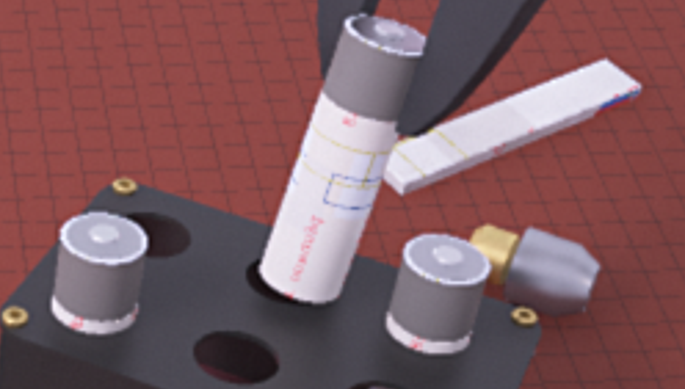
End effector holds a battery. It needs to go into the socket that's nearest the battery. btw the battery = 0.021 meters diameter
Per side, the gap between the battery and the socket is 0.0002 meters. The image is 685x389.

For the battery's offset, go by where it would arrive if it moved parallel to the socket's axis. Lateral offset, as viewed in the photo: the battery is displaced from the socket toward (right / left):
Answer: Right

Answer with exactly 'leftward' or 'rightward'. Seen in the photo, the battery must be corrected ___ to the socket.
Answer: leftward

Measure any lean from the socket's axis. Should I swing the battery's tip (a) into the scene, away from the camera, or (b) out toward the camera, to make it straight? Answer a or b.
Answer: a

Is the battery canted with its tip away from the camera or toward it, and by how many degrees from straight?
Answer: Tip toward the camera, 7.4°

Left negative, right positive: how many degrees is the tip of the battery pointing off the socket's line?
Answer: -6.8°

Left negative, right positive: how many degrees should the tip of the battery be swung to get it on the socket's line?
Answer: 6.8°

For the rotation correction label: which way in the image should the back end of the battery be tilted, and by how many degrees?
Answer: Left, 6.8°

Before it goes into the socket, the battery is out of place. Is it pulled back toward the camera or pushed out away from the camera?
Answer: Pulled back

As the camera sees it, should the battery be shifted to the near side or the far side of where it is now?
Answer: the far side

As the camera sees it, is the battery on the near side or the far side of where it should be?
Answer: the near side
